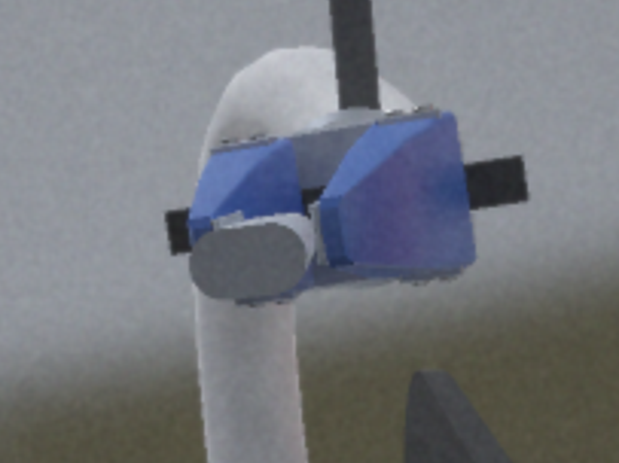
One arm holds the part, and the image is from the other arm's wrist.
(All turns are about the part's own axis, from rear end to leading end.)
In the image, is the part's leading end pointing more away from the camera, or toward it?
Toward

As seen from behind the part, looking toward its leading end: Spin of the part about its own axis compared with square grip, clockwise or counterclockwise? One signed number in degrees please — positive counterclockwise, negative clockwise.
+1

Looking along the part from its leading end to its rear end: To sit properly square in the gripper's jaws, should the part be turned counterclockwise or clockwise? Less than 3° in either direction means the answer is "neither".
neither
